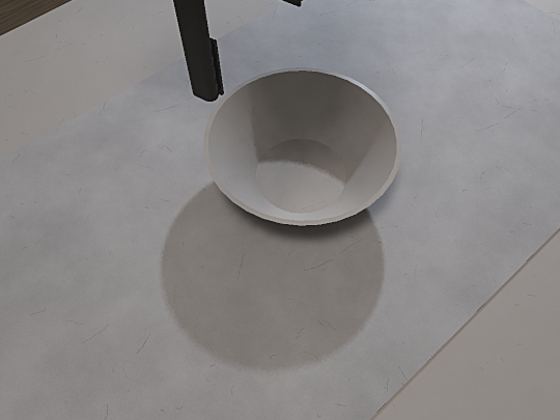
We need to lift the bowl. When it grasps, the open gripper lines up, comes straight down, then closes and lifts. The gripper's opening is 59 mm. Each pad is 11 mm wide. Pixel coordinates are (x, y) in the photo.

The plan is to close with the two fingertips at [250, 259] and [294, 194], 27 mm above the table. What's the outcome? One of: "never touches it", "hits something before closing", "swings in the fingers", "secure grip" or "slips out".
swings in the fingers
